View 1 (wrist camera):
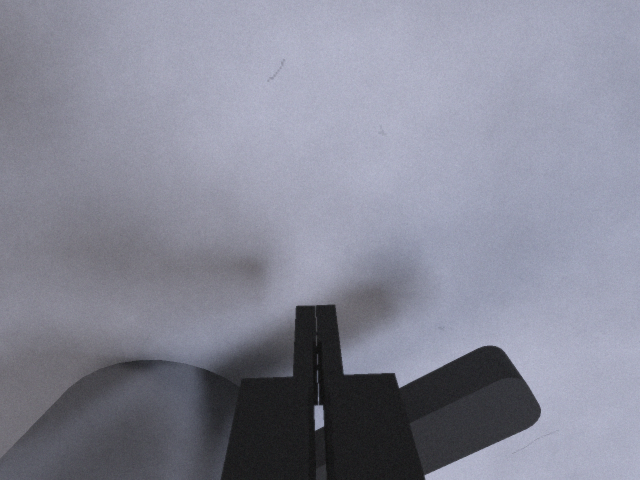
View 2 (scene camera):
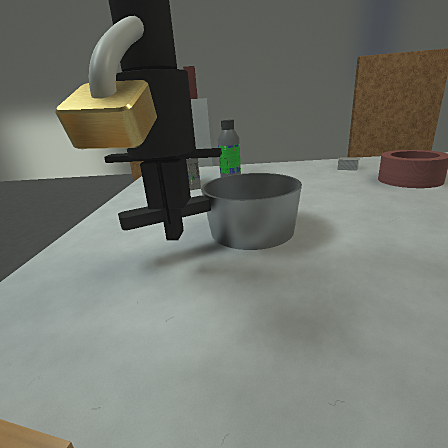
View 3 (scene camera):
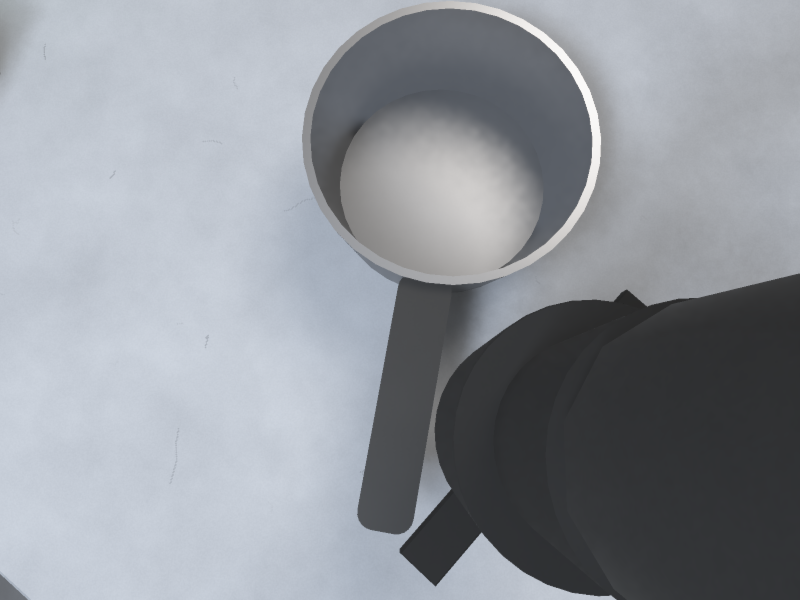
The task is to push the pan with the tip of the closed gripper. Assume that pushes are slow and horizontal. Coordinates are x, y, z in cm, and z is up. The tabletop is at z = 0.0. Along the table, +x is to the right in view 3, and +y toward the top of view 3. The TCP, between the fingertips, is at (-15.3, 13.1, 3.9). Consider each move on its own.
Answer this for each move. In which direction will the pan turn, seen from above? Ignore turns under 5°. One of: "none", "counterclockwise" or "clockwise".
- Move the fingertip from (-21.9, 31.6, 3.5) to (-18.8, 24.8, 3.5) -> counterclockwise
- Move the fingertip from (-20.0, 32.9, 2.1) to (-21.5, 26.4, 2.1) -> counterclockwise
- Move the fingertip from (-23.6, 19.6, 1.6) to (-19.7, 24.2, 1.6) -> clockwise
